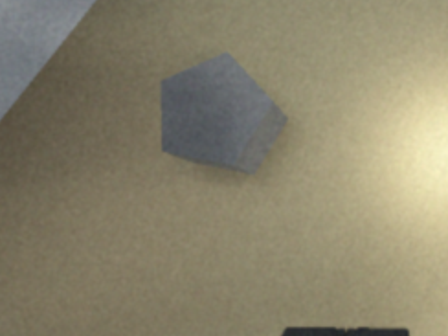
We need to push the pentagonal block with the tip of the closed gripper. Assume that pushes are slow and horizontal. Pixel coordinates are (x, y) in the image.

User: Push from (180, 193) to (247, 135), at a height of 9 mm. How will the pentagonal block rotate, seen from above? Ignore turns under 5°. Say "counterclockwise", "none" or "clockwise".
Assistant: counterclockwise
